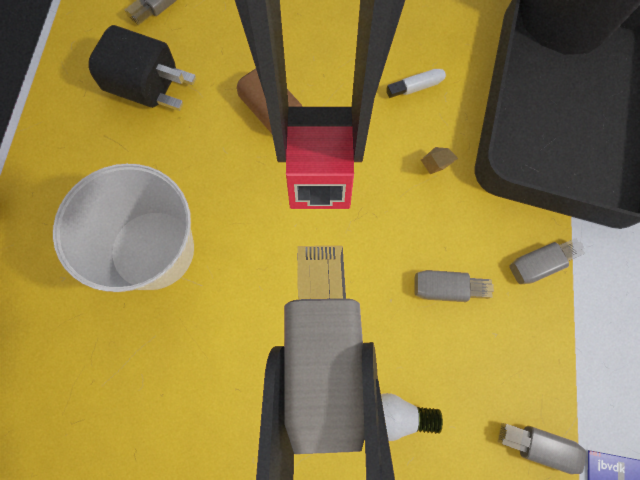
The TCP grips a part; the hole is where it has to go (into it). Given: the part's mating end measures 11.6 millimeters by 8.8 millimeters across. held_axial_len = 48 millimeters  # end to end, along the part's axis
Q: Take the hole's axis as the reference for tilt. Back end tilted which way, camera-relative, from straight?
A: Away from the camera.
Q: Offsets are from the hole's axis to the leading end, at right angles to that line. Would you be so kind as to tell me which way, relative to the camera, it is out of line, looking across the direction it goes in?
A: Away from the camera
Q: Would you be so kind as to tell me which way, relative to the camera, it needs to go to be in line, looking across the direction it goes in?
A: Toward the camera
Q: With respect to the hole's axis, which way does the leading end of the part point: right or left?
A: left
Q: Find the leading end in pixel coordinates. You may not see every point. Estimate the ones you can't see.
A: (319, 250)
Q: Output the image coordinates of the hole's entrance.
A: (320, 193)
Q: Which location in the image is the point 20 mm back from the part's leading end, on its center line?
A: (322, 325)
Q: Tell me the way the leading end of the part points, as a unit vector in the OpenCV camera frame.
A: [-0.04, -0.90, 0.43]
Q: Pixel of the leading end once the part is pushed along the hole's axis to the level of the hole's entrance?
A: (319, 198)
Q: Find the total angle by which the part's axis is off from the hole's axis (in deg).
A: 3
